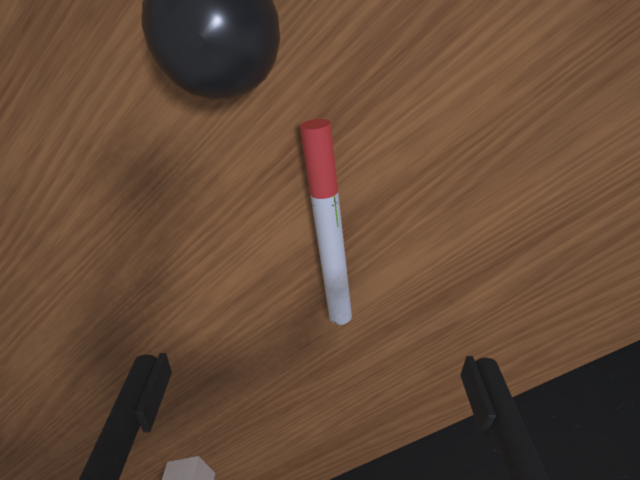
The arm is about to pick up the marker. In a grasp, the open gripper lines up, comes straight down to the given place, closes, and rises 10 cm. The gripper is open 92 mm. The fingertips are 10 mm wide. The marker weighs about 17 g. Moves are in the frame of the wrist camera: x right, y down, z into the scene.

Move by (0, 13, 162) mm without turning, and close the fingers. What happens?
It's held firmly, and lifts cleanly.

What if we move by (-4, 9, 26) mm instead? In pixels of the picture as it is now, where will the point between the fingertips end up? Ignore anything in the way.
(306, 366)

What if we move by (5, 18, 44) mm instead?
(328, 373)

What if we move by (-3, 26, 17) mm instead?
(309, 422)

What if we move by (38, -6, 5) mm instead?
(431, 339)
